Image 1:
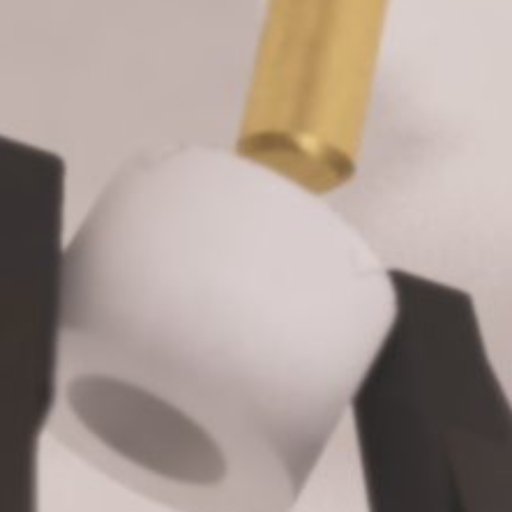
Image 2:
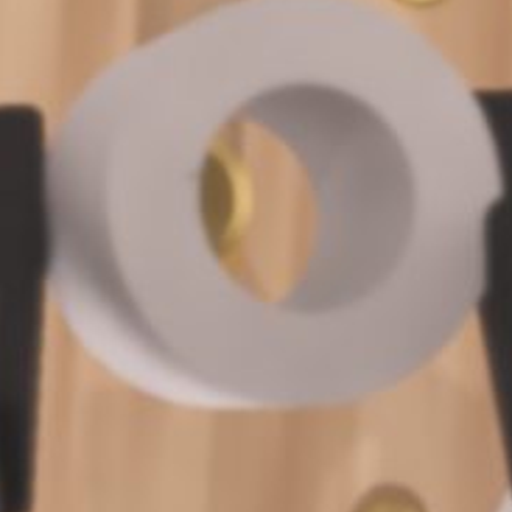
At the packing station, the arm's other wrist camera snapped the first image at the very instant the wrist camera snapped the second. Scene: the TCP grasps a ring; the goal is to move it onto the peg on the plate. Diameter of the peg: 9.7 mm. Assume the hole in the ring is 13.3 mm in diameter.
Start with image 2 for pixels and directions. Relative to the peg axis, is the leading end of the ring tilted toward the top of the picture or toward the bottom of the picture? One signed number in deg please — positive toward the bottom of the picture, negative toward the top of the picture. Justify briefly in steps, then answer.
Leading end at x=218, y=218
10 mm back along its center line: x=267, y=207
If it were straight, that would be at x=219, y=204
The difference has a component of 1.4 px toward the bottom of the picture
At about 16.59 px/mm, that's 1.4 / 16.59 = 0.1 mm
Its rear end leans asin(0.1 / 10) = 1° that way, so its leading end points toward the top of the picture
Final answer: -1
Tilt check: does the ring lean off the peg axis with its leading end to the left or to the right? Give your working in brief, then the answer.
Leading end at x=218, y=218
10 mm back along its center line: x=267, y=207
If it were straight, that would be at x=219, y=204
The difference has a component of 48.4 px to the right
At about 16.66 px/mm, that's 48.4 / 16.66 = 2.9 mm
Its rear end leans asin(2.9 / 10) = 17° that way, so its leading end points to the left
Final answer: Left
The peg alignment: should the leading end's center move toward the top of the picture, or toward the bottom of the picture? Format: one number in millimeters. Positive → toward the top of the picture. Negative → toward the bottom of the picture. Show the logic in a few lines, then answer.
Leading end at x=218, y=218, peg at x=180, y=198
Gap along the axis ≈ 8.1 mm
Pushed straight on, it lands at x=217, y=228
Its miss has a component of 29.7 px toward the bottom of the picture
Scale that way ≈ 14.89 px/mm
Offset = 29.7 / 14.89 = 2.0 mm
Final answer: 2.0
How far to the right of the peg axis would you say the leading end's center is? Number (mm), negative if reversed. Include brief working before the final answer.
Leading end at x=218, y=218, peg at x=180, y=198
Gap along the axis ≈ 8.1 mm
Pushed straight on, it lands at x=217, y=228
Its miss has a component of 37.1 px to the right
Scale that way ≈ 14.94 px/mm
Offset = 37.1 / 14.94 = 2.5 mm
Final answer: 2.5
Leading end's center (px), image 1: x=252, y=247
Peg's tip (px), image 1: x=292, y=173
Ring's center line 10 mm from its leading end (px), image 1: x=192, y=350
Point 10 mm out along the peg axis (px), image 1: x=267, y=288
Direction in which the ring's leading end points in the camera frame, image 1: [0.46, -0.77, 0.44]
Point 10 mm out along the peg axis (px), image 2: x=179, y=184
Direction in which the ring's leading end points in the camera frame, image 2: [-0.30, 0.08, 0.95]
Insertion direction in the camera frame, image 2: [-0.01, 0.09, 1.00]
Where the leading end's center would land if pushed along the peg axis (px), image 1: x=273, y=154
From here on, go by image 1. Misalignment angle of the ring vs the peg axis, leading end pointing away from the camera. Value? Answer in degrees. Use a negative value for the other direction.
6
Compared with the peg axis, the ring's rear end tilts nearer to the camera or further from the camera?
Nearer
